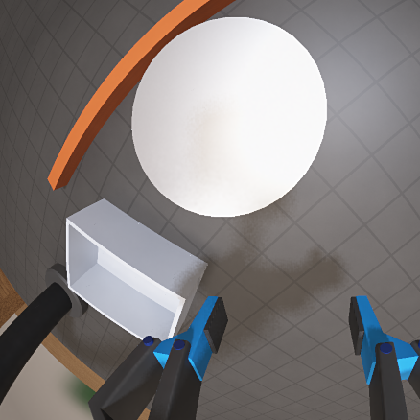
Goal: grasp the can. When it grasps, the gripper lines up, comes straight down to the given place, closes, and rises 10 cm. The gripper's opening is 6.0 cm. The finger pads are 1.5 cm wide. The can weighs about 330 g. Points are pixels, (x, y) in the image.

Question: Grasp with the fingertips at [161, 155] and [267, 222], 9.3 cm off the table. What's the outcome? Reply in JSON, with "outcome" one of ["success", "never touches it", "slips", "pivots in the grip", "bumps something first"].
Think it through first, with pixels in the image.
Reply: Way in: clear.
The fingers overlap it by 2.9 cm from their tips.
They meet a corner or a slope.
That's too steep for friction to hold.
Answer: {"outcome": "slips"}
